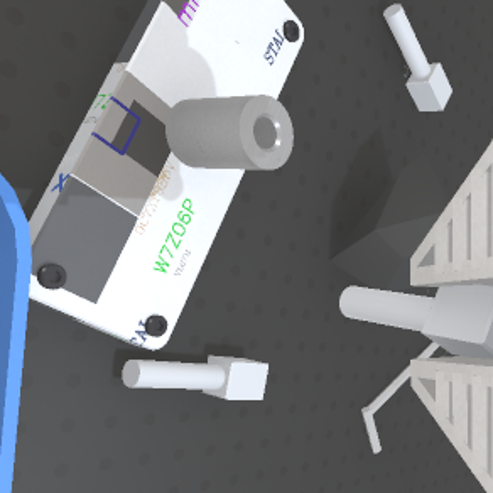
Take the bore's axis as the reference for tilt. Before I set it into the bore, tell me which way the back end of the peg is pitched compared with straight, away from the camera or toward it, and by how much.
Toward the camera by 8°
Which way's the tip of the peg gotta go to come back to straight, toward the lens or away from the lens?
Toward
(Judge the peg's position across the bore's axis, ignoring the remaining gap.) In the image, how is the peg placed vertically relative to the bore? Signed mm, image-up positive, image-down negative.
-34.0 mm
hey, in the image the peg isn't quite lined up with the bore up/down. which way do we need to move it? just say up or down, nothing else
up
